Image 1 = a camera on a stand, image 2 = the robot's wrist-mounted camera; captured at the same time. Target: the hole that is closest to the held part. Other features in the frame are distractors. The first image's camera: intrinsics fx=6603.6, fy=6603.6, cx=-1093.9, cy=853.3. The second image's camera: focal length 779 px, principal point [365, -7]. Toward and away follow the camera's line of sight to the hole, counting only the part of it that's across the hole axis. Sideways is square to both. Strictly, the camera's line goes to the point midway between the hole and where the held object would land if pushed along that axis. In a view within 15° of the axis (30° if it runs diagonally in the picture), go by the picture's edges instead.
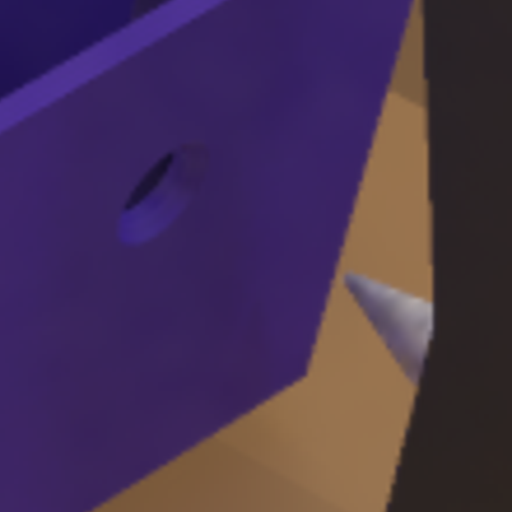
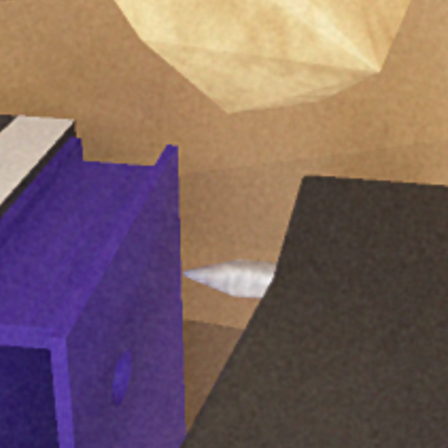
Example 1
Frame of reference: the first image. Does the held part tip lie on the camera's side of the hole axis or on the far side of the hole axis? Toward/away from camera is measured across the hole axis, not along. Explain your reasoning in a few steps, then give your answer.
The first image: tip at [346, 276], hole at [163, 193]
The second image: tip at [184, 273], hole at [121, 377]
Let g be the gap along the axis, d the offset away from the first image's camera, and s the offset downward in the first image
s ≈ -2.9 mm
In the first image it looks 11.5 mm out along the axis: 0.91 g + 0.41 d = 11.5
In the second image it looks -13.7 mm across the axis (down is positive): -1.0 d + 0.06 s = -13.7
Solving: g = 6.5 mm, d = 13.5 mm
Answer: Far side
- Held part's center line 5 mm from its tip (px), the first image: [408, 326]
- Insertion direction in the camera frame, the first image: [-0.62, -0.62, 0.48]
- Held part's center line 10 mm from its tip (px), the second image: [254, 279]
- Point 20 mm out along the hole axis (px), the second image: [267, 390]
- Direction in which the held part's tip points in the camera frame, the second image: [-1.00, -0.07, 0.04]
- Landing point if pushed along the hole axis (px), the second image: [139, 269]
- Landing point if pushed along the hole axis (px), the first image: [268, 214]
